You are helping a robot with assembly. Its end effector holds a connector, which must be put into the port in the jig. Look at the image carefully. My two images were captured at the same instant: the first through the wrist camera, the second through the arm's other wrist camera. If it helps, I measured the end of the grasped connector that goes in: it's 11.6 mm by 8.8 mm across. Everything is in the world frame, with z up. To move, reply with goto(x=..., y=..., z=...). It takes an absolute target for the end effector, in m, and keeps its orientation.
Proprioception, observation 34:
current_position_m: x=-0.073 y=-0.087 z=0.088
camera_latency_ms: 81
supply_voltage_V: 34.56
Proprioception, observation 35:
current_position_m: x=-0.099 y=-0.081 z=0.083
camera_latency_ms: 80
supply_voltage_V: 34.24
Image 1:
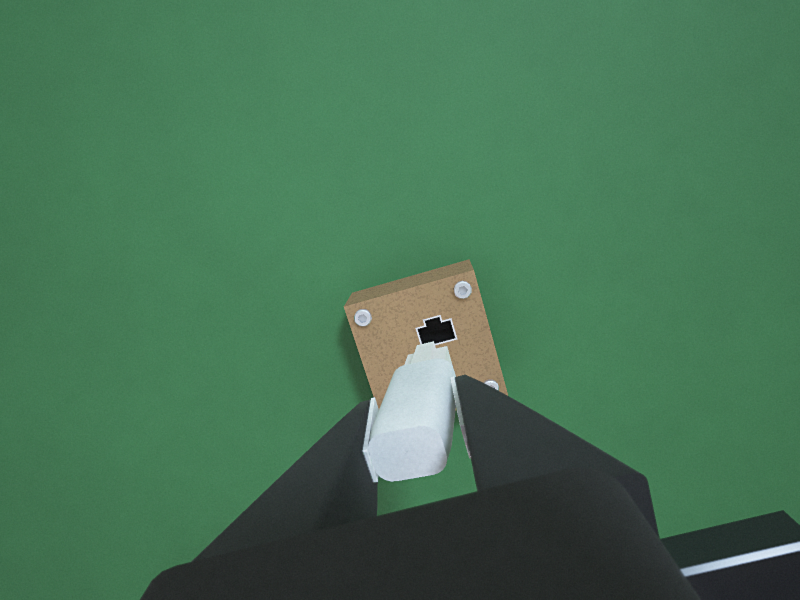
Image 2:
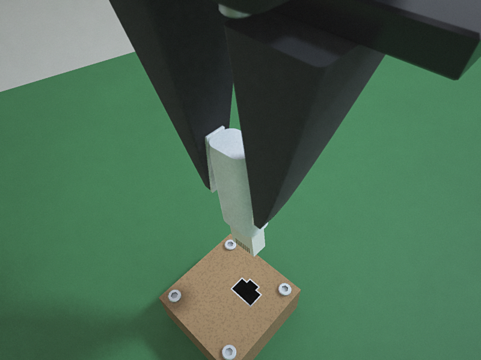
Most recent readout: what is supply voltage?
34.24 V

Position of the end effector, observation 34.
x=-0.073 y=-0.087 z=0.088
